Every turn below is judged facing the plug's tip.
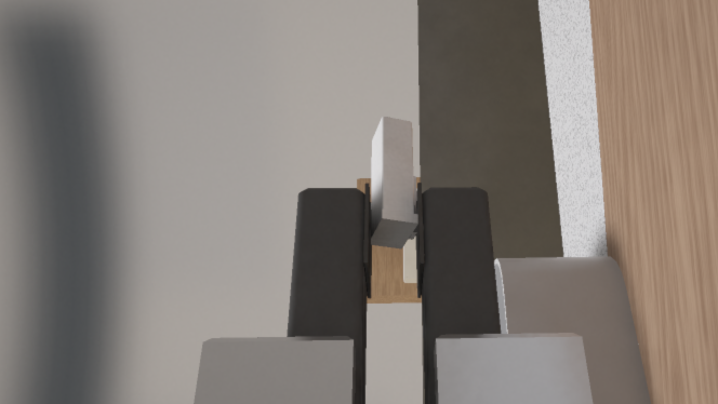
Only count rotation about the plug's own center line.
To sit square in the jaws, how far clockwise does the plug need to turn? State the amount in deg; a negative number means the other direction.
+17
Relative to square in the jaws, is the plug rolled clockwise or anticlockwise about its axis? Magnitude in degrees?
17 degrees anticlockwise
